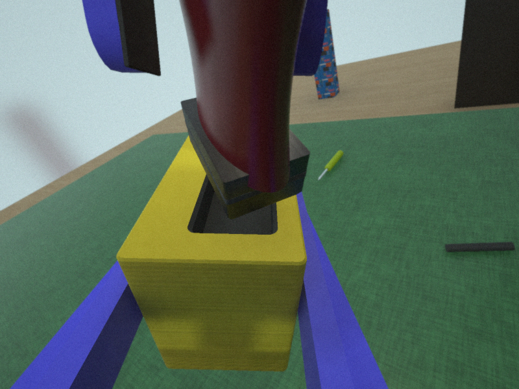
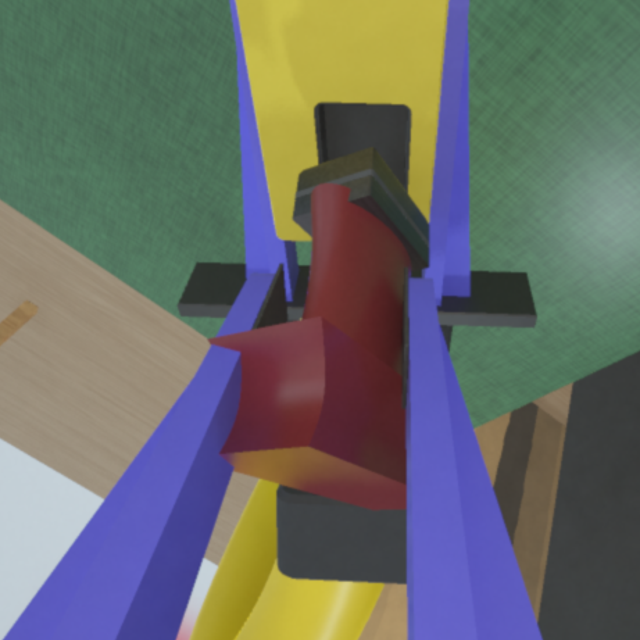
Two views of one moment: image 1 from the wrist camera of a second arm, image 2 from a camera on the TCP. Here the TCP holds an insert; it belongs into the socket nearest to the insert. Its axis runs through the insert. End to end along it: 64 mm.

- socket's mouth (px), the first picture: (237, 193)
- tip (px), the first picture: (241, 167)
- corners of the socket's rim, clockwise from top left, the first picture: (211, 166), (271, 167), (273, 231), (190, 230)
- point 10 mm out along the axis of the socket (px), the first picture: (236, 162)
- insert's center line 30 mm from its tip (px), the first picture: (233, 40)
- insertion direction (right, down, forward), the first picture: [-0.01, 0.81, 0.58]
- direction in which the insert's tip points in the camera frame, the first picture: [-0.01, 0.63, 0.77]
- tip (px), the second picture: (368, 196)
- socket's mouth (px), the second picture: (363, 166)
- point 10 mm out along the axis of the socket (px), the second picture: (361, 191)
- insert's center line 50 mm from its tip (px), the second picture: (354, 409)
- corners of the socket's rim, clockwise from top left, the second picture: (317, 105), (407, 108), (402, 218), (326, 215)
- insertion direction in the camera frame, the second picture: [0.03, -0.73, 0.68]
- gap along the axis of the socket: 9.6 mm
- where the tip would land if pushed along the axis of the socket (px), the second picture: (370, 172)
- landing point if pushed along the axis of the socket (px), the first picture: (242, 196)
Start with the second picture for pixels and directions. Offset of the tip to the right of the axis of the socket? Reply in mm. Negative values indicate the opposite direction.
1.7
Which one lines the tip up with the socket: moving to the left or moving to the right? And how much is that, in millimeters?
left, 1.7 mm
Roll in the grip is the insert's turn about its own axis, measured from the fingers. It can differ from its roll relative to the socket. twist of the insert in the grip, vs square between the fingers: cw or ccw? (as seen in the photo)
ccw
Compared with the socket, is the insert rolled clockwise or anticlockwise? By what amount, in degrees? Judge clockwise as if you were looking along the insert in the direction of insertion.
anticlockwise, 27 degrees
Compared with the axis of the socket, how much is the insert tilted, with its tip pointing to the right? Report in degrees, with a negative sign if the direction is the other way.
-1
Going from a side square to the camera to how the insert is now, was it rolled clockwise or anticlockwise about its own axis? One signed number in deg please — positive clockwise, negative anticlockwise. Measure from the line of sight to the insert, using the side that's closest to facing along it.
-31
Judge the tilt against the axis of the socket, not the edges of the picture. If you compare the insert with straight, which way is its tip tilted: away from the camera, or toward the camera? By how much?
Toward the camera, 15 degrees
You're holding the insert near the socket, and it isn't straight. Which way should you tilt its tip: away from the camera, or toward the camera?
away
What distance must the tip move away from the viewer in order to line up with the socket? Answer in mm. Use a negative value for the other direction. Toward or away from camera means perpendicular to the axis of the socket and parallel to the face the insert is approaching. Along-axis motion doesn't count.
-1.5
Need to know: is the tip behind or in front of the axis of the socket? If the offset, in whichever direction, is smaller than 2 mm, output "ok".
ok
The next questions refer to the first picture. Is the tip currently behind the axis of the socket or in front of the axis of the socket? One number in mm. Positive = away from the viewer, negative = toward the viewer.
-1.8
